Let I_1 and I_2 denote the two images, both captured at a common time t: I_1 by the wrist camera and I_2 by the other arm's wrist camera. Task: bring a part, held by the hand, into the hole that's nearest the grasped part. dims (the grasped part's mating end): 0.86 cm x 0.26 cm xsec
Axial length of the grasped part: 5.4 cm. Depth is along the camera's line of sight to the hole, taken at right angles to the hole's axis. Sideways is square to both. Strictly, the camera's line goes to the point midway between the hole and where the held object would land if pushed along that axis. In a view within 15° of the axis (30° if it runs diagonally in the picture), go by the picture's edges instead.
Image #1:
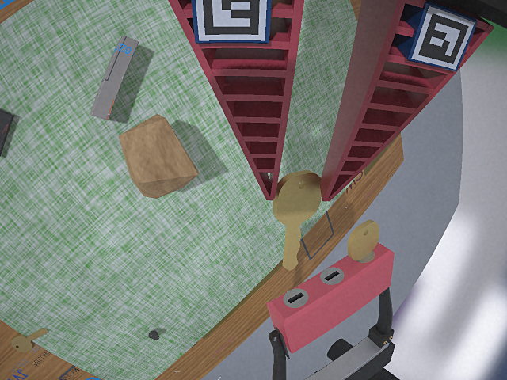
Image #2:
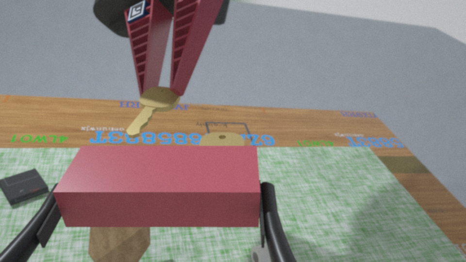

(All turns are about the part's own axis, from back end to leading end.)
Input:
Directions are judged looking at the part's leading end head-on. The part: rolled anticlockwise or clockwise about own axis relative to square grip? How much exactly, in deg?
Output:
Clockwise, 27°
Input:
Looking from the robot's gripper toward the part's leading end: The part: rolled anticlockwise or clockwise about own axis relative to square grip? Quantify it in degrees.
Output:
Anticlockwise, 27°
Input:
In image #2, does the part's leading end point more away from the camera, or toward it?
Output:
Toward
